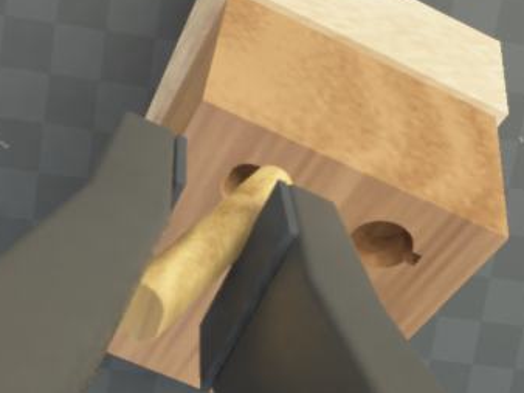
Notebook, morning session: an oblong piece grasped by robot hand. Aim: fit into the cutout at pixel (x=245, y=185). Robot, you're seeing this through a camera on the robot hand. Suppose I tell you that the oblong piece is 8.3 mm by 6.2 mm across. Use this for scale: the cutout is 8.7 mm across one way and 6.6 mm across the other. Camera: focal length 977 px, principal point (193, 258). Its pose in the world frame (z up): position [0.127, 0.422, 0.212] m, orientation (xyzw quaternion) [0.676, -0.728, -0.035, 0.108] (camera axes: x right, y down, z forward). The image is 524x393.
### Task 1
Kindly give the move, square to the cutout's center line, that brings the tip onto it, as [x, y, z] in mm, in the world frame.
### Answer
[-7.8, 4.4, -6.7]
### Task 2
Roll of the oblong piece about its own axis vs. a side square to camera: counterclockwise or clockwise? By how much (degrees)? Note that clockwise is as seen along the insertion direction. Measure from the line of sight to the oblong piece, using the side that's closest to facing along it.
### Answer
counterclockwise, 23°
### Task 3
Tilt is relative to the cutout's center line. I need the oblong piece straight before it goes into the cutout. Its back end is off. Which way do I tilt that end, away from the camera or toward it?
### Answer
Away from the camera.
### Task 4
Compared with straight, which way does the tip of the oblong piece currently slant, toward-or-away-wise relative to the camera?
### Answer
Away from the camera
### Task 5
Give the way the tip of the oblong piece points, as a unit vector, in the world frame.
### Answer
[0.23, -0.57, -0.79]
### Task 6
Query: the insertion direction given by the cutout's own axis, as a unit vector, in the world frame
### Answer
[0.53, -0.28, -0.80]
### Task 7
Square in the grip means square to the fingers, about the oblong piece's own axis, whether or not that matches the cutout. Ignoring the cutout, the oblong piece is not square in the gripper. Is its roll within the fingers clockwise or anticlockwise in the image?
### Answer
Anticlockwise
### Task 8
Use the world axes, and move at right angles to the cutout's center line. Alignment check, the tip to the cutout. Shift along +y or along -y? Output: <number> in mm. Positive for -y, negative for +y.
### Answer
-4
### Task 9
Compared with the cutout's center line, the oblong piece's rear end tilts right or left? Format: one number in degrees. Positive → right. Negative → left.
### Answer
-20
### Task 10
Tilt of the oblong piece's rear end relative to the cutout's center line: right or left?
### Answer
left
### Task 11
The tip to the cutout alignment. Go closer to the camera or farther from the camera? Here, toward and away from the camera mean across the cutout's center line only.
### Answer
farther
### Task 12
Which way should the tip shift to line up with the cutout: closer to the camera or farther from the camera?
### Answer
farther
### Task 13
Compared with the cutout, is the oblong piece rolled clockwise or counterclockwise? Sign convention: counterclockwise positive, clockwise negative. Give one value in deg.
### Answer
11
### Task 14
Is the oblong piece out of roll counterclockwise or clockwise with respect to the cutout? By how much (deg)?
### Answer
counterclockwise, 11°
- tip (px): (270, 191)
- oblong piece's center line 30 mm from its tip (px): (168, 285)
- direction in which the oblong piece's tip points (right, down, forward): [0.47, -0.43, 0.77]
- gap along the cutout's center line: 13 mm
